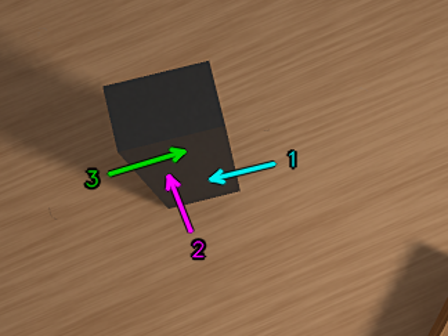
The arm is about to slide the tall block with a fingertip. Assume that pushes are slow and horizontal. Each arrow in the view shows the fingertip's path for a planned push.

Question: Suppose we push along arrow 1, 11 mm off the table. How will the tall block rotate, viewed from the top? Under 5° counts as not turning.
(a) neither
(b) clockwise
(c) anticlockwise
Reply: b
